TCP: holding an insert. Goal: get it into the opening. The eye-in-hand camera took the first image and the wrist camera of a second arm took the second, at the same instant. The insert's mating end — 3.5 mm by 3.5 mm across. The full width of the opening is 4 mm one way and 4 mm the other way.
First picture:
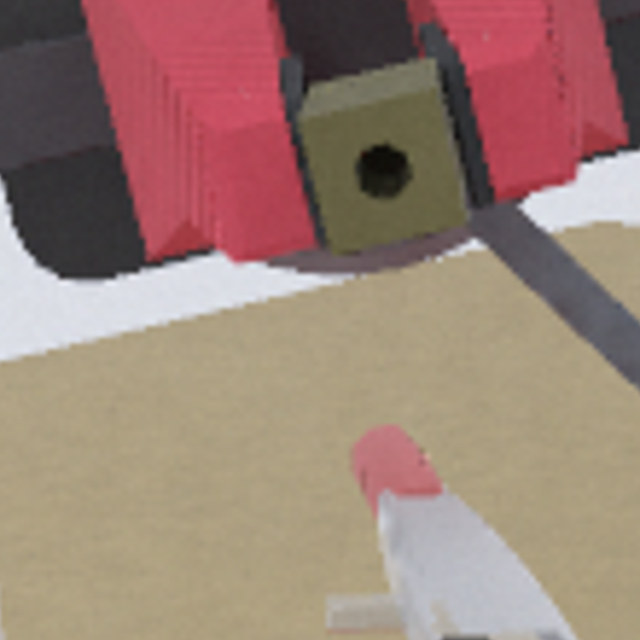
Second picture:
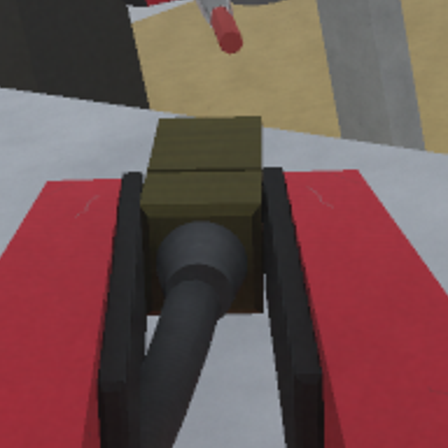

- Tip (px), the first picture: (384, 457)
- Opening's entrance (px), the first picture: (382, 172)
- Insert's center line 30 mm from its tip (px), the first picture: (457, 584)
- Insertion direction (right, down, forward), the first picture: [-0.01, -0.23, 0.97]
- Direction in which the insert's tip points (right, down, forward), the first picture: [-0.13, -0.21, 0.97]
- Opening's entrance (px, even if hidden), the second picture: (211, 165)
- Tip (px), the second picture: (231, 42)
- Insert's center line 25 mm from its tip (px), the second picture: (215, 5)
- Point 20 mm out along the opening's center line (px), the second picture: (218, 104)
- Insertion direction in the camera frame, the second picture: [-0.03, 0.29, -0.96]
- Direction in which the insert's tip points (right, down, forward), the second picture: [0.10, 0.28, -0.96]
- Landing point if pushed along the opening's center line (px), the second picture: (216, 222)
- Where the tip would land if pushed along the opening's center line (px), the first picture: (399, 255)
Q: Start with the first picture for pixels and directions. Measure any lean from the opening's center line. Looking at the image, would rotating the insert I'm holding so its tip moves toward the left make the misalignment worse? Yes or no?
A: Yes
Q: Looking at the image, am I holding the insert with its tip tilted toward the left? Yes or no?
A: Yes
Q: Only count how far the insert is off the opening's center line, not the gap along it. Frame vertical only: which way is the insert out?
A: Toward the bottom
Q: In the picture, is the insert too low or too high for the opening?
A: It's too low in the picture.
